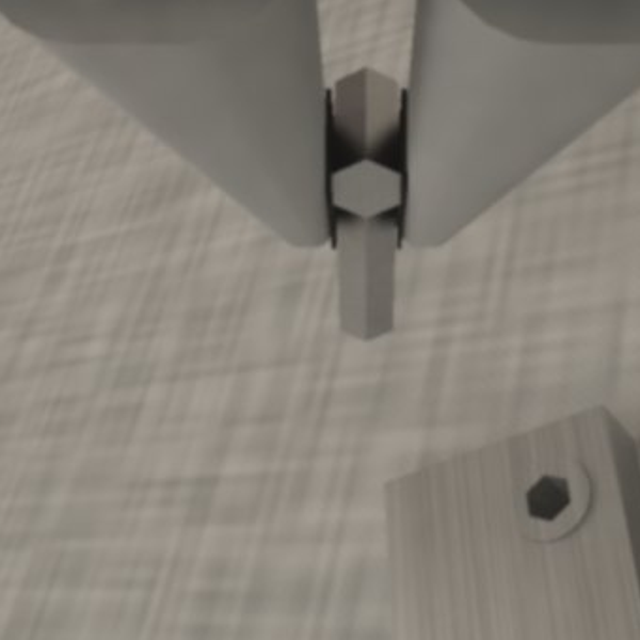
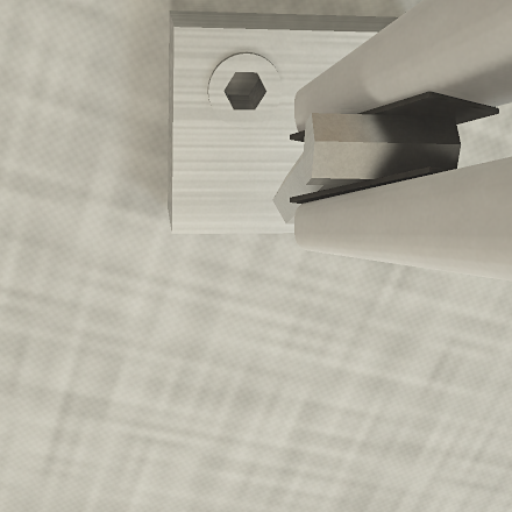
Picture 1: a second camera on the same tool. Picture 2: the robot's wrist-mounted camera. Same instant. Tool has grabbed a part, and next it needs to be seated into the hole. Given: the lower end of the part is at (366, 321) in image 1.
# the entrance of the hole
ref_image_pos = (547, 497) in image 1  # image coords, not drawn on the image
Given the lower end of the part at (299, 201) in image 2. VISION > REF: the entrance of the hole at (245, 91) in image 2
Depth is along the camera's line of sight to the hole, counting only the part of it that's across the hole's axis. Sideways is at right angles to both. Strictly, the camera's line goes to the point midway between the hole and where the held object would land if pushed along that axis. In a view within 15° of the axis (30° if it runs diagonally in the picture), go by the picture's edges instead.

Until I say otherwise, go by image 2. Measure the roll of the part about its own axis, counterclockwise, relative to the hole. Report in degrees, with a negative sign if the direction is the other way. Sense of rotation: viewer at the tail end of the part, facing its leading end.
-0.8
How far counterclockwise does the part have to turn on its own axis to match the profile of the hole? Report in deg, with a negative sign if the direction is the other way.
+0.8
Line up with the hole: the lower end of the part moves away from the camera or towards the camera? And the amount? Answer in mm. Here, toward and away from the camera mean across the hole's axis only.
Away, 1 mm
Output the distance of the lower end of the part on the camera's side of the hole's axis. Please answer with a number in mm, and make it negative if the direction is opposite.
+1
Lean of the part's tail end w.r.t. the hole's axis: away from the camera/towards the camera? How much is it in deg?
Towards, 31.5°
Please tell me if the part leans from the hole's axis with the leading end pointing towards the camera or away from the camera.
Away
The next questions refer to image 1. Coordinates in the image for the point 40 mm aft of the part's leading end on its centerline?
(366, 124)
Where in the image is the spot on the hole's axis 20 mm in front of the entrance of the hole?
(501, 454)
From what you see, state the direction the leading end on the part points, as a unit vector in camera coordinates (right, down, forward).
[0.00, 0.69, 0.72]
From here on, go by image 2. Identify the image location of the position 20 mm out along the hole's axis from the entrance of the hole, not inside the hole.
(257, 118)
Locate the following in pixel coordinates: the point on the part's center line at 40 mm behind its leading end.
(343, 152)
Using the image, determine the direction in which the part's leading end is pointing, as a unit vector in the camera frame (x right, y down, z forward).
[-0.10, 0.00, 0.99]
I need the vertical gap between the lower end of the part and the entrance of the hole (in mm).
69 mm
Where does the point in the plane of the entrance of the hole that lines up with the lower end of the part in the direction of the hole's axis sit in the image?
(245, 85)
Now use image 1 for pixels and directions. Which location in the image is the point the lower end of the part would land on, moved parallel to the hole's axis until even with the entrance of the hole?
(554, 495)
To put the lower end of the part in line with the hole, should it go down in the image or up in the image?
Down
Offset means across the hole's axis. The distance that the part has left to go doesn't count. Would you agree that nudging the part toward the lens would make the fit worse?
Yes
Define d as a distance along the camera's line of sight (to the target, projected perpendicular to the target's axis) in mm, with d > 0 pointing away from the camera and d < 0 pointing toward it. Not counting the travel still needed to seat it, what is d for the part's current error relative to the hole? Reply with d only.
-1
